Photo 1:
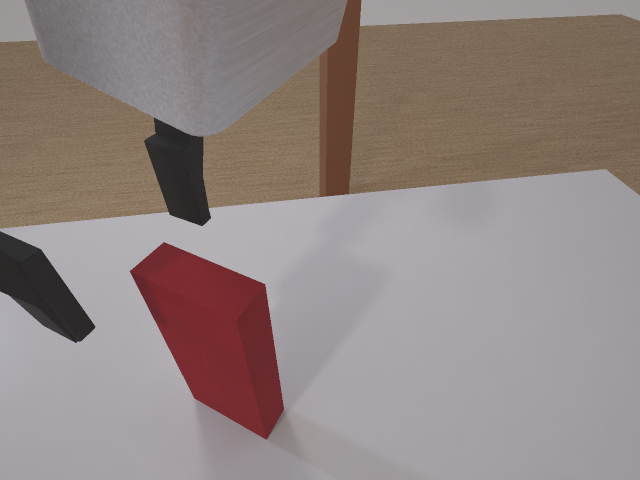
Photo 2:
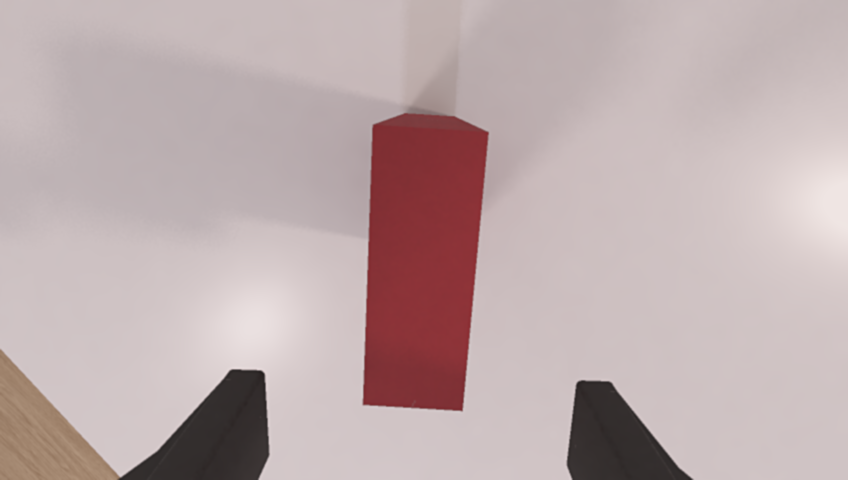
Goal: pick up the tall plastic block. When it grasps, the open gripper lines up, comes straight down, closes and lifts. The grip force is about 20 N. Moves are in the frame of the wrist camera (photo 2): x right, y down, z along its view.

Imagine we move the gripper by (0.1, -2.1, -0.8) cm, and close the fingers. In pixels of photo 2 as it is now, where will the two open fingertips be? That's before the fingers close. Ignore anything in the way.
(261, 320) and (589, 331)

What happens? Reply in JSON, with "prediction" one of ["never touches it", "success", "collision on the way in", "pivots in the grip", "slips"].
{"prediction": "success"}
